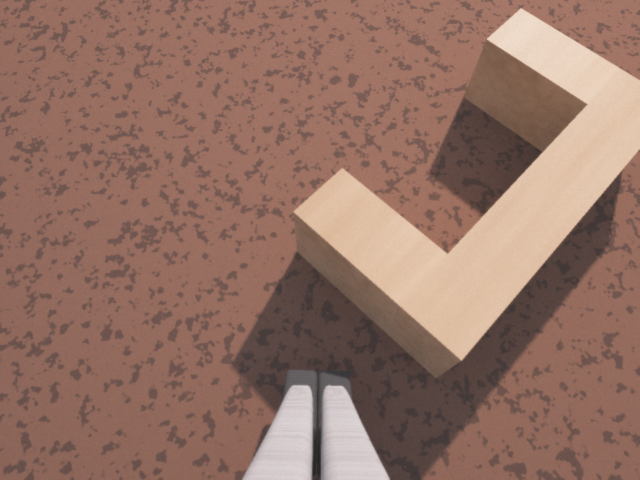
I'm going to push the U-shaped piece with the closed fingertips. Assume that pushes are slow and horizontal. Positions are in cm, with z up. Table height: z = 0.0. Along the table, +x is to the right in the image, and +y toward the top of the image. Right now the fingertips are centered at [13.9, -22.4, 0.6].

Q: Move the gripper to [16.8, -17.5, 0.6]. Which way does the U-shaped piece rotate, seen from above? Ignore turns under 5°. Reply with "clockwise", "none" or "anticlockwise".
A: clockwise

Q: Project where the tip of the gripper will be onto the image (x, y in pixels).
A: [405, 239]

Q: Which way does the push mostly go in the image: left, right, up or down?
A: up

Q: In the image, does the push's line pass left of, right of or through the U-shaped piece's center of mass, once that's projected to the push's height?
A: Left of it
